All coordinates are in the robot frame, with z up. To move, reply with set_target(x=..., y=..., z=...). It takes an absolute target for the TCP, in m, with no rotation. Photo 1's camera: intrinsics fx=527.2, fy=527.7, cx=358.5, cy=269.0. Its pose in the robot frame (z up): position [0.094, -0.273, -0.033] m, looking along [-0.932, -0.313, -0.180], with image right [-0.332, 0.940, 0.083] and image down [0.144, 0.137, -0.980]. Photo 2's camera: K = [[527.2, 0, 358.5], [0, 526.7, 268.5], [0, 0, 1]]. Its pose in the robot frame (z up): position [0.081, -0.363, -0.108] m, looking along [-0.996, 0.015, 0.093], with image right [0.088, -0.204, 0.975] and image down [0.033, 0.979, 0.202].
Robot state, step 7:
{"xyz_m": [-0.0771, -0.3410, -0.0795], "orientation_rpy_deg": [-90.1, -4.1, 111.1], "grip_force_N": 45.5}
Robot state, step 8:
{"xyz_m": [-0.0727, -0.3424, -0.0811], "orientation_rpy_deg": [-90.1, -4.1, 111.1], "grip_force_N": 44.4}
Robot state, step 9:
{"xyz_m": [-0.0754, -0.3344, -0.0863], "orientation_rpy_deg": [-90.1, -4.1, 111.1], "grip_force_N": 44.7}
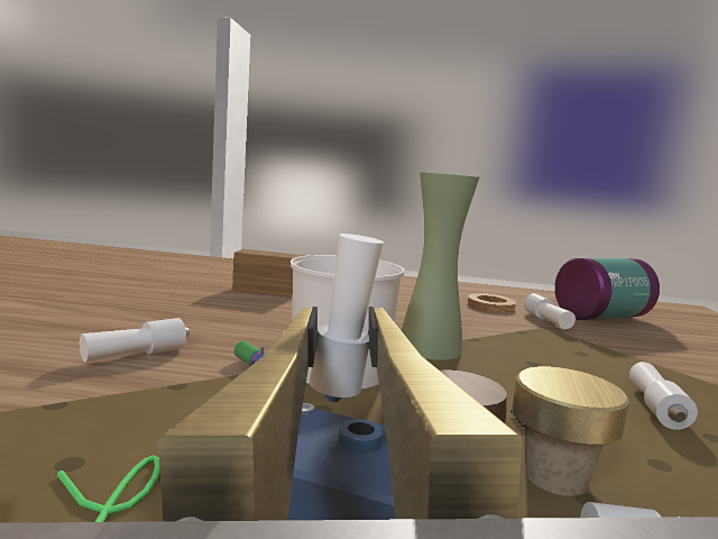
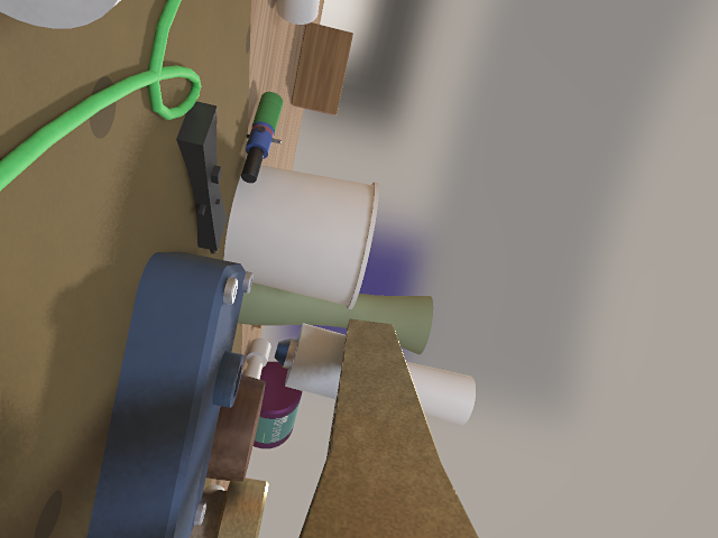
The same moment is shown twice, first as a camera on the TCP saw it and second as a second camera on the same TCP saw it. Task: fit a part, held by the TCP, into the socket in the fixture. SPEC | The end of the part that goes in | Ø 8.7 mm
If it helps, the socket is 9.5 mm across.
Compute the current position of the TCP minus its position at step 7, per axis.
[0.0017, 0.0066, -0.0068]

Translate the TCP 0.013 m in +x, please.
set_target(x=-0.0624, y=-0.3344, z=-0.0863)
